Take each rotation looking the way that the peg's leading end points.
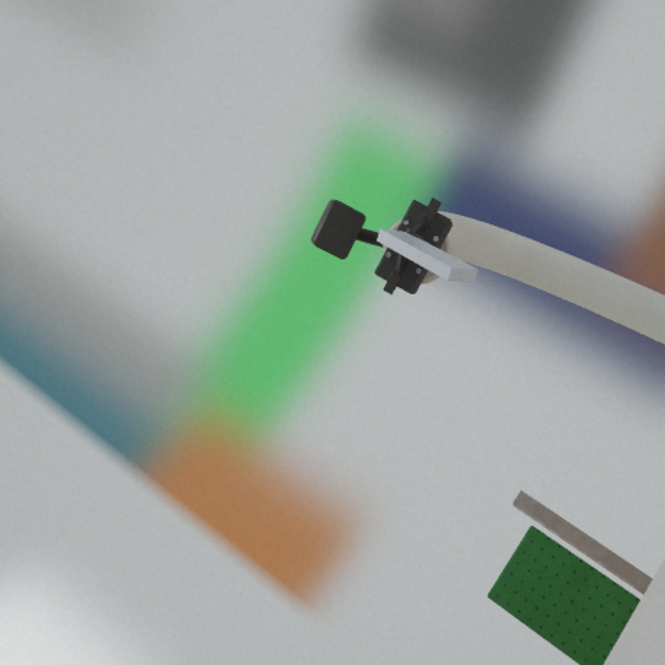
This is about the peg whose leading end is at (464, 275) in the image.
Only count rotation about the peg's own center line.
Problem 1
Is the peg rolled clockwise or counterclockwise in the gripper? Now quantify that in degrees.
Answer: clockwise, 18°
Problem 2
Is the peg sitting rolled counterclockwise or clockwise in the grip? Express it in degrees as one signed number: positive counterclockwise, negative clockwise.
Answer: -18
